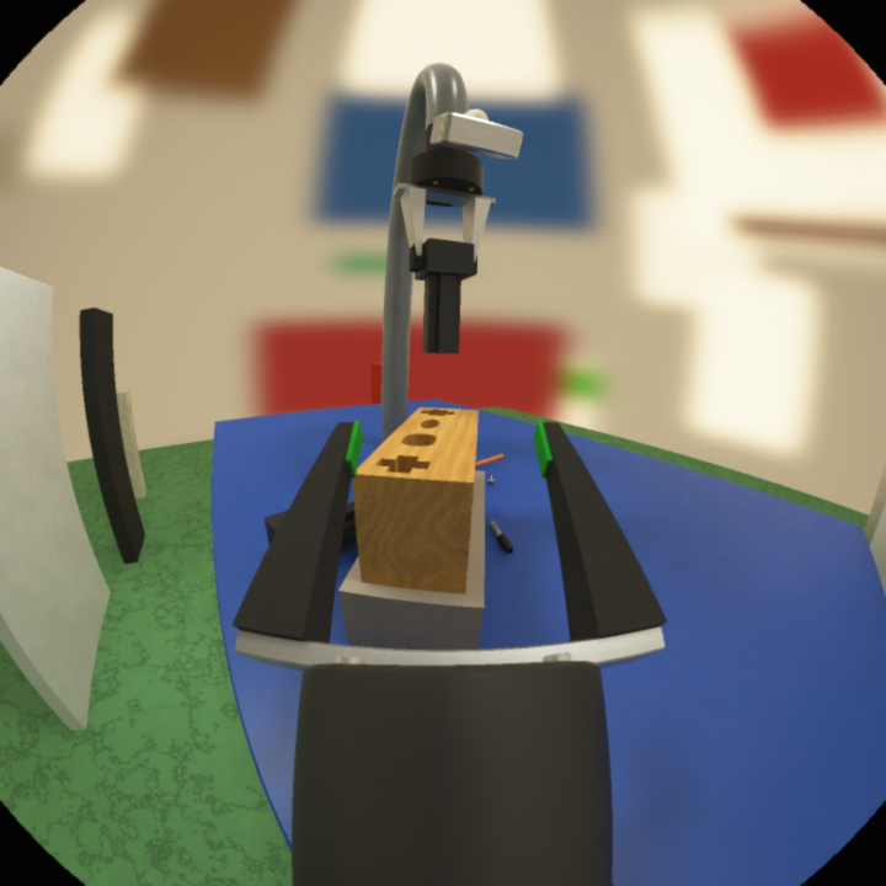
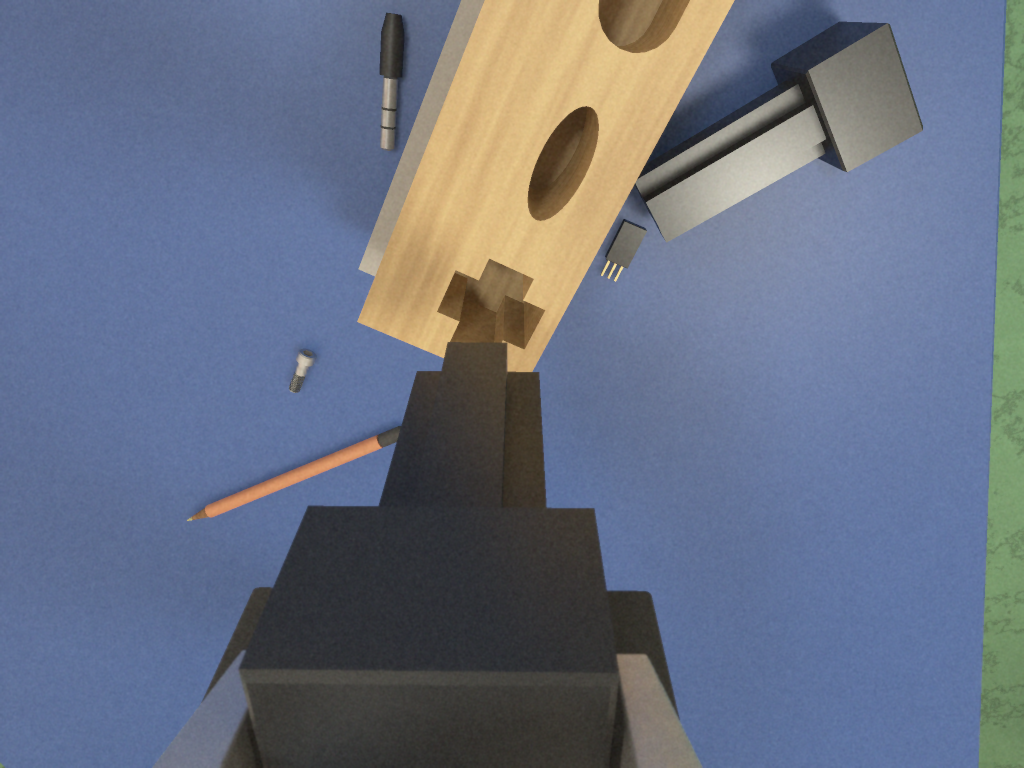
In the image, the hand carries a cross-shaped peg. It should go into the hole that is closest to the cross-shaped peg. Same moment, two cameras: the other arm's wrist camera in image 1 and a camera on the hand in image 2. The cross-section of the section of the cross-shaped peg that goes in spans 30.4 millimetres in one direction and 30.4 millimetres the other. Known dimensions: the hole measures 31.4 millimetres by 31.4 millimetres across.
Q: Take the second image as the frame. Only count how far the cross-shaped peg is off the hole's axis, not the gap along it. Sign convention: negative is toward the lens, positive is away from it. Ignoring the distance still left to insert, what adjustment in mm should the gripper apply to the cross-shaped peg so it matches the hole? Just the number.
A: -1.0

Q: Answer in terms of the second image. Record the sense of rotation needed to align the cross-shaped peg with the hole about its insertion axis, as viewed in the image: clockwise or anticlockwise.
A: clockwise

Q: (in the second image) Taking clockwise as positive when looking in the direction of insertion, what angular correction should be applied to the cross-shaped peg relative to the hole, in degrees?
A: 25°

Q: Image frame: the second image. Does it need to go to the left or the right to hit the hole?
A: right

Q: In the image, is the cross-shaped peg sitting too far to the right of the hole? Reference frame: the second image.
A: No

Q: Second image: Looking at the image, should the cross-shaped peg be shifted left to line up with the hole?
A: No
